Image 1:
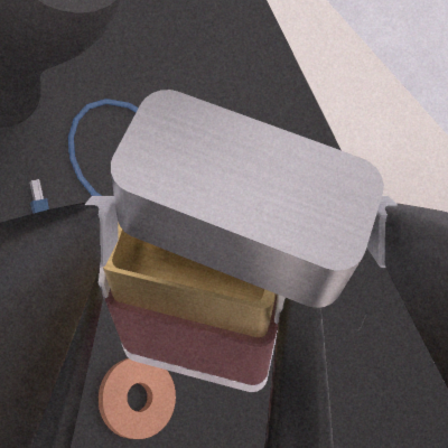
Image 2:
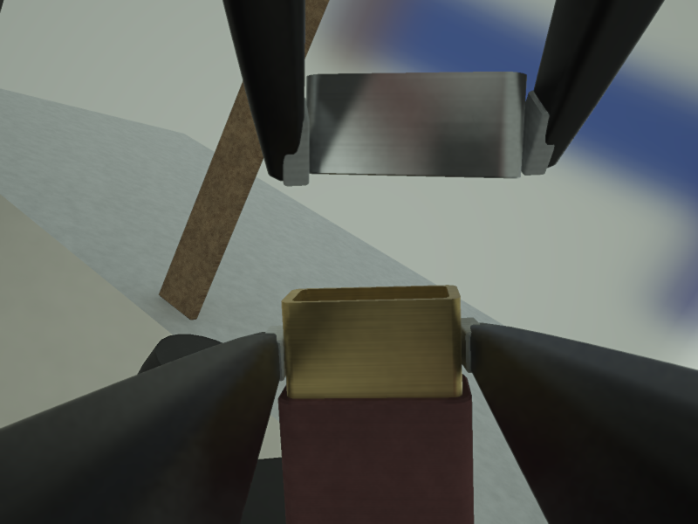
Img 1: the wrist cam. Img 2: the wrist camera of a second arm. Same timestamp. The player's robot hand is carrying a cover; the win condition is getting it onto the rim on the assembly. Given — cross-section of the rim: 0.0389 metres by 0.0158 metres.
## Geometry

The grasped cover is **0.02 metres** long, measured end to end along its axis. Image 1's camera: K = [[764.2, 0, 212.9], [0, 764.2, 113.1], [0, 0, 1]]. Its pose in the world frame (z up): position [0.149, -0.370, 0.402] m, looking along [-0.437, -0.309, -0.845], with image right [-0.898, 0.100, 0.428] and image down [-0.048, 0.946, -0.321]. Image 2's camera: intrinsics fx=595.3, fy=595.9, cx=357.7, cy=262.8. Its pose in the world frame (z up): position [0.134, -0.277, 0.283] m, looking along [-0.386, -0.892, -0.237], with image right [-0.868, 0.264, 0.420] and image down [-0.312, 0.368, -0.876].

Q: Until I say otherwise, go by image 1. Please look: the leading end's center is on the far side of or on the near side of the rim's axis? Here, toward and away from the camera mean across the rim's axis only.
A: near side

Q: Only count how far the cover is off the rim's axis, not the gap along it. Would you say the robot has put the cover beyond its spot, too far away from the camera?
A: No

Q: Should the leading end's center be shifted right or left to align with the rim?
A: left

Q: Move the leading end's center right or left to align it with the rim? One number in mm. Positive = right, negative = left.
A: -9

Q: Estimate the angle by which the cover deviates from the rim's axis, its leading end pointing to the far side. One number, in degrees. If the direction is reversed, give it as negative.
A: 1

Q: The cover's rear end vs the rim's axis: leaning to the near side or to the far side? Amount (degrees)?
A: 1° to the near side

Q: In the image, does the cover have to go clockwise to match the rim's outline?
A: No.

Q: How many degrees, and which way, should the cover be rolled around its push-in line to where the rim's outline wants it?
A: 7° counterclockwise.

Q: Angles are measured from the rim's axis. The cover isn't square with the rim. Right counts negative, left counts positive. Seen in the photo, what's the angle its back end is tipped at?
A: -4°

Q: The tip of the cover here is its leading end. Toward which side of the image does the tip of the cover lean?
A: Left

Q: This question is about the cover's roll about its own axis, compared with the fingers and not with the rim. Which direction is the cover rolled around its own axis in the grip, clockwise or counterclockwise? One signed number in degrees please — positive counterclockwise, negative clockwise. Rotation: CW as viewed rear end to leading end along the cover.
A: -21

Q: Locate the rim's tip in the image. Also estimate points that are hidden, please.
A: (192, 255)

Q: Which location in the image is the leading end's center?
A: (238, 221)

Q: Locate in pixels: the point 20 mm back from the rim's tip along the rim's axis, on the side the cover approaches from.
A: (189, 217)

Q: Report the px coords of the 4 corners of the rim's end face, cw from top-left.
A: (120, 204), (285, 243), (270, 311), (98, 267)

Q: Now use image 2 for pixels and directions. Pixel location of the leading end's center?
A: (412, 175)

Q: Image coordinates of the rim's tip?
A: (371, 293)

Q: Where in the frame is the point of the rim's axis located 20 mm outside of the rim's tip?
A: (367, 204)

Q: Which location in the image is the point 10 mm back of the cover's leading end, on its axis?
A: (414, 128)

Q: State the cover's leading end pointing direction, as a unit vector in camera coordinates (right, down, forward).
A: [-0.02, 0.99, 0.15]

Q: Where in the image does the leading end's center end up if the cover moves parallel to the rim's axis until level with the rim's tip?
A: (416, 293)

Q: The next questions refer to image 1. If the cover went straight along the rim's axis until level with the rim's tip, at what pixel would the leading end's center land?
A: (235, 269)

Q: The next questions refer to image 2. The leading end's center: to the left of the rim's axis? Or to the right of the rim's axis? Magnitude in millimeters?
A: 10 mm right

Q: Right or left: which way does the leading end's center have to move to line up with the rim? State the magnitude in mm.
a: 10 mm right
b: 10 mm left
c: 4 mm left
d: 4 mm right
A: b
